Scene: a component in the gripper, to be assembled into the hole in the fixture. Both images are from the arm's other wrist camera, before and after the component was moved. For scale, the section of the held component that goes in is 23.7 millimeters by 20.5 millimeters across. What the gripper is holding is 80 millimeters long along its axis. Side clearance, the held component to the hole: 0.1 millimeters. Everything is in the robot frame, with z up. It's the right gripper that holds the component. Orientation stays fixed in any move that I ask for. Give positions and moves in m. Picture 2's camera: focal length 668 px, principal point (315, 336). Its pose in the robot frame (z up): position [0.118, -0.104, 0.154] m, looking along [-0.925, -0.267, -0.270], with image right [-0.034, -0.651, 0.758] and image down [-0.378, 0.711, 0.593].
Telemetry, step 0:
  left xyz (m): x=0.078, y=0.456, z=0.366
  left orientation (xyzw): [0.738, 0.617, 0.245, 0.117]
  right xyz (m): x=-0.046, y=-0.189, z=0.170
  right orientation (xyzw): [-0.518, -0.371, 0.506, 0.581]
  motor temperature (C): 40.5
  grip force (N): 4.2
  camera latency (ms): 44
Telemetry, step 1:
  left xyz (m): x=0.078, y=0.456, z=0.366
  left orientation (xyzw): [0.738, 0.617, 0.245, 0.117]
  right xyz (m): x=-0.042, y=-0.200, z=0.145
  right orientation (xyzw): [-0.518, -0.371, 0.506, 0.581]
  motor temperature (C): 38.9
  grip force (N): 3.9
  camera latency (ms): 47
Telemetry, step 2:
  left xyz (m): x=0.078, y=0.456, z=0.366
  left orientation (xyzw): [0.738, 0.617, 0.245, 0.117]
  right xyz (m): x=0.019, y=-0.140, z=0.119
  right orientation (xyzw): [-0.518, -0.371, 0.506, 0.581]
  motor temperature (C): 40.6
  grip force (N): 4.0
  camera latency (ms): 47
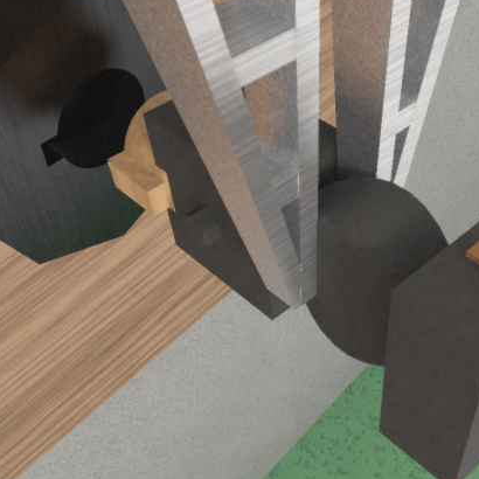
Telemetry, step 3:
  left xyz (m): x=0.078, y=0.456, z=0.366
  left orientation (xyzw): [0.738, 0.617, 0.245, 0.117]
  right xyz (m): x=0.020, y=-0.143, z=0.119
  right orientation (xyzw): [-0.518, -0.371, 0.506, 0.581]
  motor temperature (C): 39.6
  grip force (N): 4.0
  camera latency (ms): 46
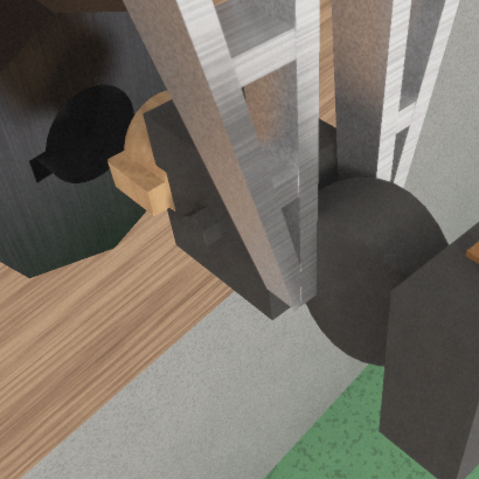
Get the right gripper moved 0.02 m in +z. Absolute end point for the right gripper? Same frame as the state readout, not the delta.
x=0.020, y=-0.143, z=0.139
